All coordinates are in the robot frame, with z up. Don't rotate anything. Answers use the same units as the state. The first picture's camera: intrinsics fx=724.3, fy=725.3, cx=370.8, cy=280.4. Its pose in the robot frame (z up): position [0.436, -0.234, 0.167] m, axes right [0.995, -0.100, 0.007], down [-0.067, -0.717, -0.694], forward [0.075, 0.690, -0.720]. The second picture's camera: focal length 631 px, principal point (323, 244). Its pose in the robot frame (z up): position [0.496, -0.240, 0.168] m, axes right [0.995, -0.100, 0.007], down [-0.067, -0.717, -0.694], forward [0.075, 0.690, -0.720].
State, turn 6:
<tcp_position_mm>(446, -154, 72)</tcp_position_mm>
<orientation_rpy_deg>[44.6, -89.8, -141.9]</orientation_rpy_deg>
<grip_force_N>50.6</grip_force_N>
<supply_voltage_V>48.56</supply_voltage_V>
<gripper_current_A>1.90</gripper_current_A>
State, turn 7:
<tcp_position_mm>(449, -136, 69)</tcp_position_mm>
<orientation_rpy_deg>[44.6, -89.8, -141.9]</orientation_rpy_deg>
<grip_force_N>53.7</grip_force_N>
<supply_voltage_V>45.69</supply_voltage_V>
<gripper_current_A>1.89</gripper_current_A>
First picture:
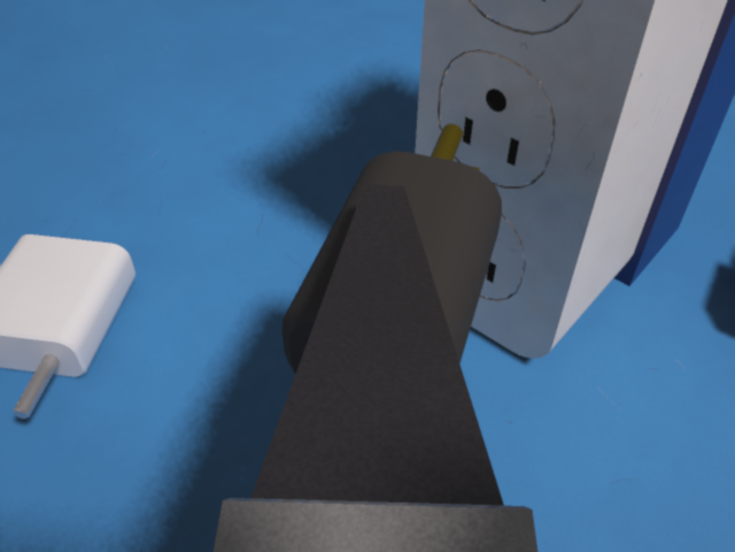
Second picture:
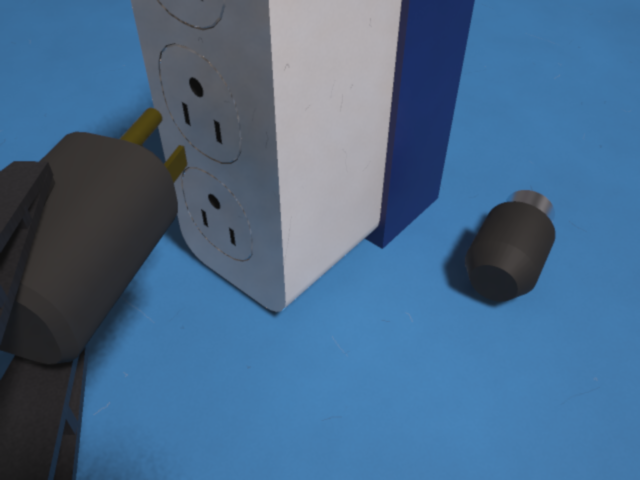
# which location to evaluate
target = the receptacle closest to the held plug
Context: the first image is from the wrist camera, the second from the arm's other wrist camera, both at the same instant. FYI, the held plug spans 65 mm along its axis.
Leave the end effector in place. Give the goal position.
(449, -136, 69)

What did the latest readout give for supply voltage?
45.69 V

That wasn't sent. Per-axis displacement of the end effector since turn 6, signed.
(3, 18, -3)
